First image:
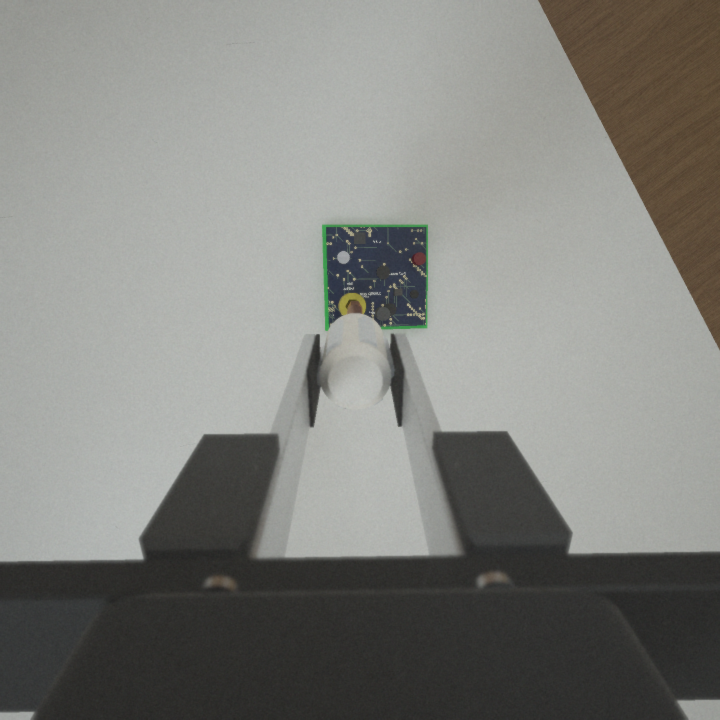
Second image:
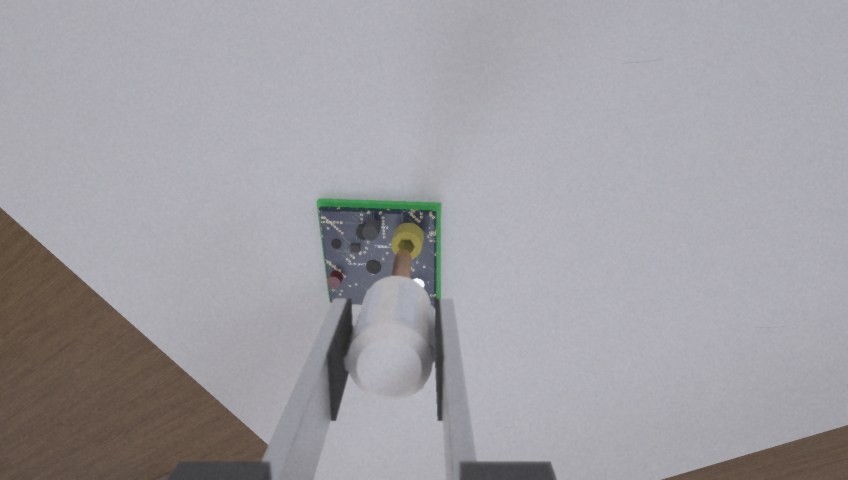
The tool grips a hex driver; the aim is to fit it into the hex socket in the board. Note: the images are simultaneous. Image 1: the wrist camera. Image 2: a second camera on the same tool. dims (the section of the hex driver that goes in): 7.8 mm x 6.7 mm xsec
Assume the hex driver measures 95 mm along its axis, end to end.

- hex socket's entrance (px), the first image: (353, 306)
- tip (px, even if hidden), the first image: (354, 307)
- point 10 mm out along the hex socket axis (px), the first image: (355, 306)
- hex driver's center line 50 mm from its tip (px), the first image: (355, 336)
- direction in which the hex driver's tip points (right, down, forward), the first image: [-0.01, -0.36, 0.93]
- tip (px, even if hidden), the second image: (403, 256)
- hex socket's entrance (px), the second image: (406, 246)
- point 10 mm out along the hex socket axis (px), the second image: (403, 257)
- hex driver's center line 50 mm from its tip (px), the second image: (397, 300)
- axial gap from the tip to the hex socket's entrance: 9.7 mm
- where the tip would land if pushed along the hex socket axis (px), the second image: (406, 246)
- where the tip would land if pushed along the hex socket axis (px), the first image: (352, 306)
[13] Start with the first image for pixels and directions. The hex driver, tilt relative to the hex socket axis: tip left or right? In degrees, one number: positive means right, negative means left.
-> 6
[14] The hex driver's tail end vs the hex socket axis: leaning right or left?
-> left
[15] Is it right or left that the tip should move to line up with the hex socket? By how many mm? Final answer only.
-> right, 0.1 mm
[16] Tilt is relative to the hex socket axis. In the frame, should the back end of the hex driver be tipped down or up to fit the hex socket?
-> up
